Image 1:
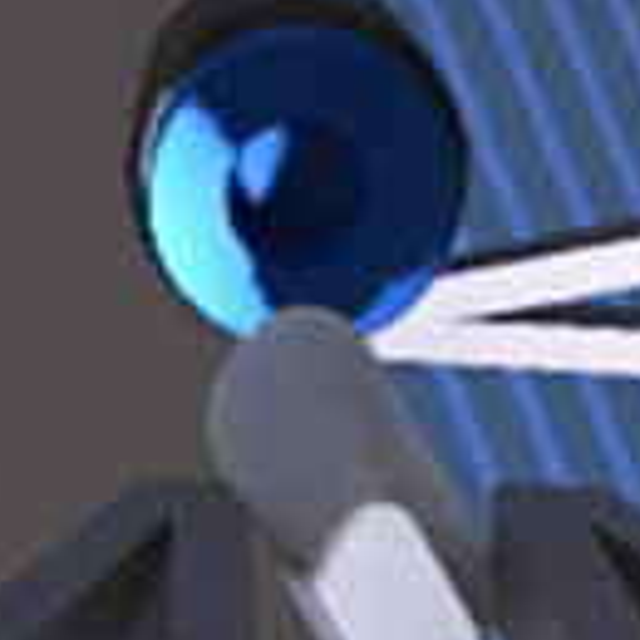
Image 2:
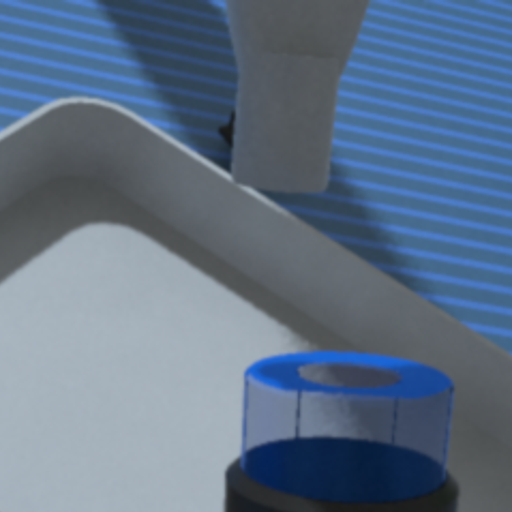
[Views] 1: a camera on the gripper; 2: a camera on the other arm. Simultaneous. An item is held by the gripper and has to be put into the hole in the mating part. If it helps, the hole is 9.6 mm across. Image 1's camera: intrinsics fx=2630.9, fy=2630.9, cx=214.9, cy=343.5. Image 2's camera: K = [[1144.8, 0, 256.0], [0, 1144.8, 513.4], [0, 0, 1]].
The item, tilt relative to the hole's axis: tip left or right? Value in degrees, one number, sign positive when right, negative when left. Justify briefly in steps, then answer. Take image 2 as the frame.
Tip at (278, 185)
10 mm back along its center line: (289, 69)
If it were straight, that would be at (284, 69)
The difference has a component of 5.5 px right
At about 11.22 px/mm, that's 5.5 / 11.22 = 0.5 mm
Its tail end leans asin(0.5 / 10) = 3° that way, so its tip points left
Final answer: -3

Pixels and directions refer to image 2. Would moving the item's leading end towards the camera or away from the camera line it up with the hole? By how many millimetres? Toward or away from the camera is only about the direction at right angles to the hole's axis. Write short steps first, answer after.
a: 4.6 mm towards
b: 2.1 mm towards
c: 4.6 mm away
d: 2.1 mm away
Tip at (278, 185), hole at (349, 374)
Gap along the axis ≈ 16.9 mm
Pushed straight in, it lands at (270, 364)
Its miss has a component of 5.1 px away from the camera
Scale that way ≈ 2.42 px/mm
Offset = 5.1 / 2.42 = 2.1 mm
Final answer: b

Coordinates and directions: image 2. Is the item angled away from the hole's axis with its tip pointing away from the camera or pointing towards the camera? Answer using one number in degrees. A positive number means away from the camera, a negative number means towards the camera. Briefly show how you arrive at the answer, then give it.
If it were straight, the item would be seen about 85° from end-on
It's seen about 83° from end-on
Its tail end leans 85 - 83 = 2° towards the camera, so its tip points away from the camera
Final answer: 2

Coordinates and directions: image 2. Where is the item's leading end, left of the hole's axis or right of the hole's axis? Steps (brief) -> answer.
Tip at (278, 185), hole at (349, 374)
Gap along the axis ≈ 16.9 mm
Pushed straight in, it lands at (270, 364)
Its miss has a component of 79.5 px left
Scale that way ≈ 10.36 px/mm
Offset = 79.5 / 10.36 = 7.7 mm
Final answer: Left
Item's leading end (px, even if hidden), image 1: (303, 382)
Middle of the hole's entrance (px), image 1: (304, 197)
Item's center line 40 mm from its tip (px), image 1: (371, 551)
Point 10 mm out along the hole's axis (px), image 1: (310, 225)
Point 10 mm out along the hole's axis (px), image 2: (357, 268)
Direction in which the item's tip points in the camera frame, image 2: [-0.09, 0.91, 0.40]
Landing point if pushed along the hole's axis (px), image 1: (293, 320)
